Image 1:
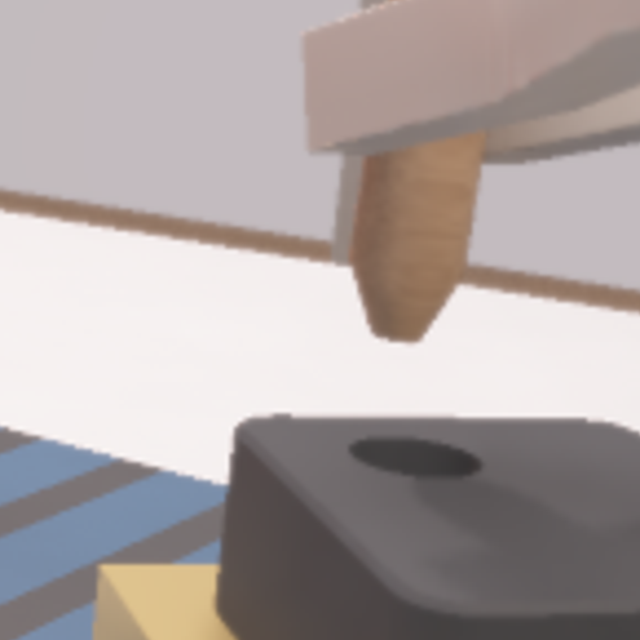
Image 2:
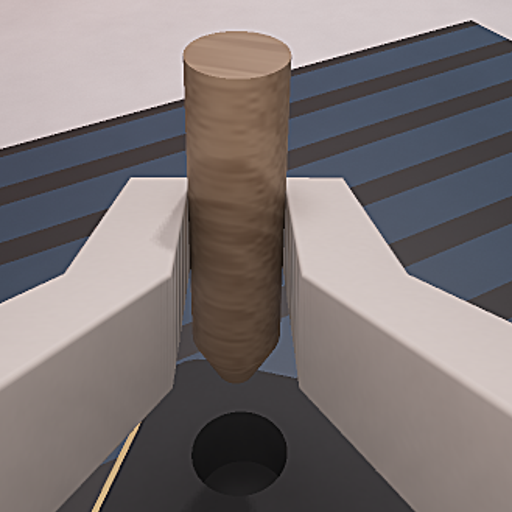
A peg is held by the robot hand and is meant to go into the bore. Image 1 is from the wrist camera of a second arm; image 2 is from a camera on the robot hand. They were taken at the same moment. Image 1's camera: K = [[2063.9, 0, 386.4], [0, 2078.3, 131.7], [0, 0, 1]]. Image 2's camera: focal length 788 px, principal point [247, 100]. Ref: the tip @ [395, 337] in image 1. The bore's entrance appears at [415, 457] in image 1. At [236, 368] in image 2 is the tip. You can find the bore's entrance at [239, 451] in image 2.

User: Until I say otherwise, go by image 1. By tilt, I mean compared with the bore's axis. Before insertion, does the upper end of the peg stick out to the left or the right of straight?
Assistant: right
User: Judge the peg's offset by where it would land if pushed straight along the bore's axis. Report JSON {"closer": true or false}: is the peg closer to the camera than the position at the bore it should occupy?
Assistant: {"closer": false}
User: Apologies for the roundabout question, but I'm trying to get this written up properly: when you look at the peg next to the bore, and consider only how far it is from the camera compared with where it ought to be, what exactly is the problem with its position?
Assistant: It's too far from the camera
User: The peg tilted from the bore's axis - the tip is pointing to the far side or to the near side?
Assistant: Near side
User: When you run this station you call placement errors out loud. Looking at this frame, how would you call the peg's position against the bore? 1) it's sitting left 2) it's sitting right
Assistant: 1
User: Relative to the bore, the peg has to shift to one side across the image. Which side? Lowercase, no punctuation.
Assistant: right
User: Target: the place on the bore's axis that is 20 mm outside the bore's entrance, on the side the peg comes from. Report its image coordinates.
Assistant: [441, 246]
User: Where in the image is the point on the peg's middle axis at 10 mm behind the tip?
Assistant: [411, 233]
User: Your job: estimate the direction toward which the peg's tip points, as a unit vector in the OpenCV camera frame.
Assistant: [-0.15, 0.98, 0.10]
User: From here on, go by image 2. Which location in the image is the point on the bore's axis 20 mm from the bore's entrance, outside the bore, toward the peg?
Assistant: [233, 343]
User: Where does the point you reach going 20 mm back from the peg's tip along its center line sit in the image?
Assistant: [236, 250]
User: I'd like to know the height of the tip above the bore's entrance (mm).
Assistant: 10.2
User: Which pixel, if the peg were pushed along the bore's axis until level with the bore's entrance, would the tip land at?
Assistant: [239, 420]
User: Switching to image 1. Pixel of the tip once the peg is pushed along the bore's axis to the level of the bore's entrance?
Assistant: [383, 442]
